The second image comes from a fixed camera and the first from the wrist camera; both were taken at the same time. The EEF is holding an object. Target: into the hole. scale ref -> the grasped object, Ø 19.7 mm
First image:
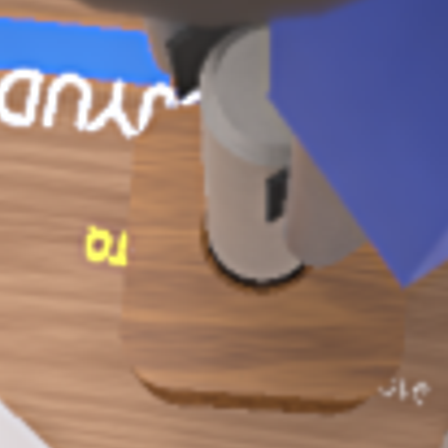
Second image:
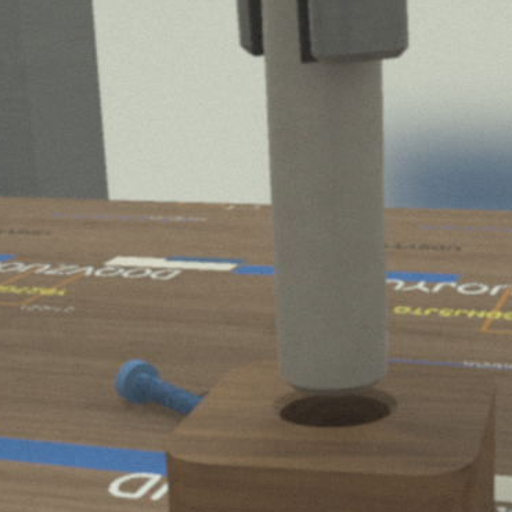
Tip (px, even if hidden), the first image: (261, 229)
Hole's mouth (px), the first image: (261, 235)
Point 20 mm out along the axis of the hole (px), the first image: (264, 207)
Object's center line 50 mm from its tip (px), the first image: (272, 142)
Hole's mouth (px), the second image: (334, 405)
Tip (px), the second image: (333, 381)
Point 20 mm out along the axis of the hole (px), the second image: (331, 298)
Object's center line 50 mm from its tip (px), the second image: (324, 100)
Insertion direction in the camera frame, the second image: [0.03, 0.96, 0.29]
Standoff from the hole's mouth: 4.5 mm
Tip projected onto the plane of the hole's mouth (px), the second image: (334, 405)
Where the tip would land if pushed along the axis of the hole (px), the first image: (260, 235)

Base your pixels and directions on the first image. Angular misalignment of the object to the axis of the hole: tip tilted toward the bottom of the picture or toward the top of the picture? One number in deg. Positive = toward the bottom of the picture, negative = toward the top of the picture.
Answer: 0

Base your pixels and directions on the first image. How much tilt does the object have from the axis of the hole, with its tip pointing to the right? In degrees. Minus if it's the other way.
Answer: 0
